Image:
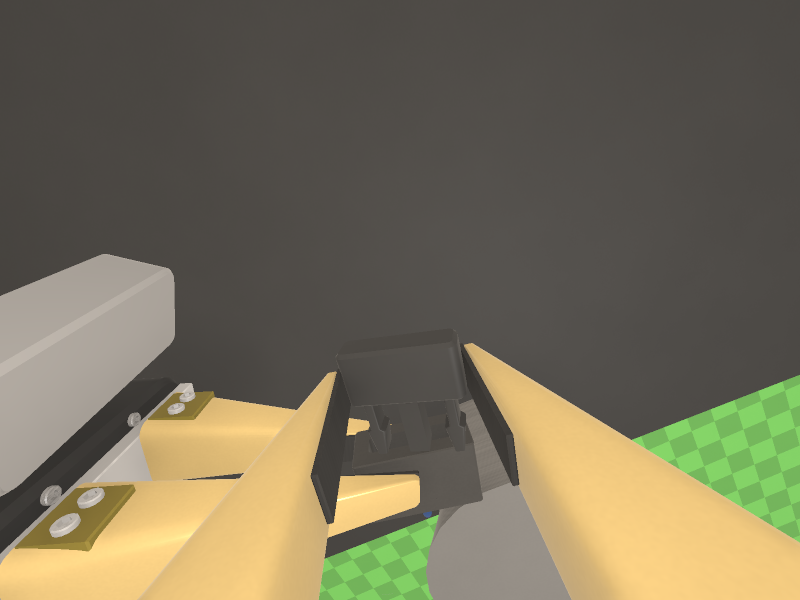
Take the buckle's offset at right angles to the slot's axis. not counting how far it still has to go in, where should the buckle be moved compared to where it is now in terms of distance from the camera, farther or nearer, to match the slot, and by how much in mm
farther, 14.0 mm
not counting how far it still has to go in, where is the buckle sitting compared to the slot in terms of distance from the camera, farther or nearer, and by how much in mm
nearer, 14.0 mm
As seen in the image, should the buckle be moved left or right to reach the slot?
Left
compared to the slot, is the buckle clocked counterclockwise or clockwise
clockwise
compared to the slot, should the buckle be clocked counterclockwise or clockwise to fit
counterclockwise
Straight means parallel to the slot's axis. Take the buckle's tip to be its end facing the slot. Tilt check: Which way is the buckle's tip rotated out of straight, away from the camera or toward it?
The tip is rotated 2° away from the camera.
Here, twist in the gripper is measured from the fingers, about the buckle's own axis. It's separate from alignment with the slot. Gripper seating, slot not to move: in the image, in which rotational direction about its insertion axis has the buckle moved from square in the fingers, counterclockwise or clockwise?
Clockwise
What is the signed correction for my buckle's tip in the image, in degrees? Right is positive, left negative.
-2°
